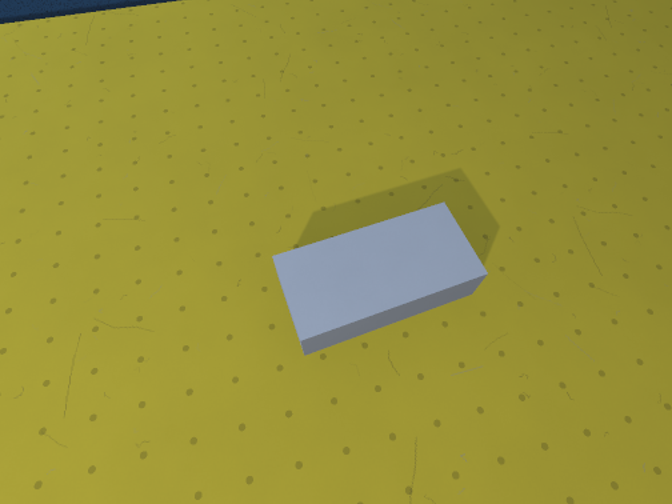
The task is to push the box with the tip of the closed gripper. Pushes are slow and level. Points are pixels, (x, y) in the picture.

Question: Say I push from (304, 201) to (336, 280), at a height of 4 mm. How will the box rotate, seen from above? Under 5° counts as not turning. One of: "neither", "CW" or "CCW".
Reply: CCW
